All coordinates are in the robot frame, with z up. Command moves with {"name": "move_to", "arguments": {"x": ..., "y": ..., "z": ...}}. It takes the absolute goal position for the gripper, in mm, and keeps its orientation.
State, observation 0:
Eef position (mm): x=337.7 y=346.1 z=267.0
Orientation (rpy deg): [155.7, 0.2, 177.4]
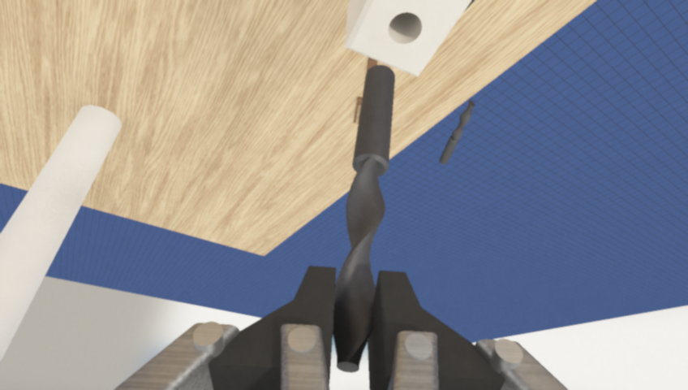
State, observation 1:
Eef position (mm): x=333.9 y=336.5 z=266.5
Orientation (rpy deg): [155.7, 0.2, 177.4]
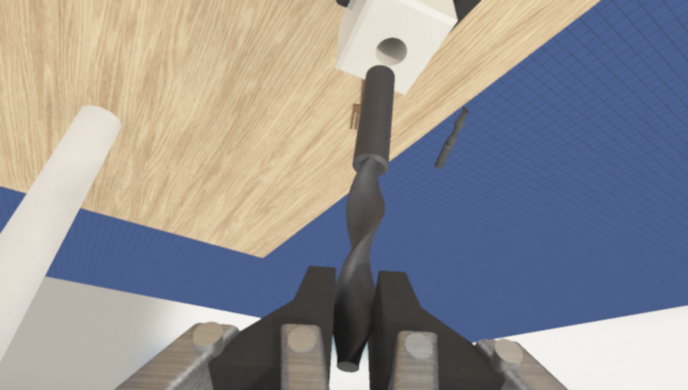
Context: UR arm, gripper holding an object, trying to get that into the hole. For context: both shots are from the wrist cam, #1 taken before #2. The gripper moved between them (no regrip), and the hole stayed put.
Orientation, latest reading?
[155.7, 0.2, 177.4]

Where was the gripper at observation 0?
x=337.7 y=346.1 z=267.0
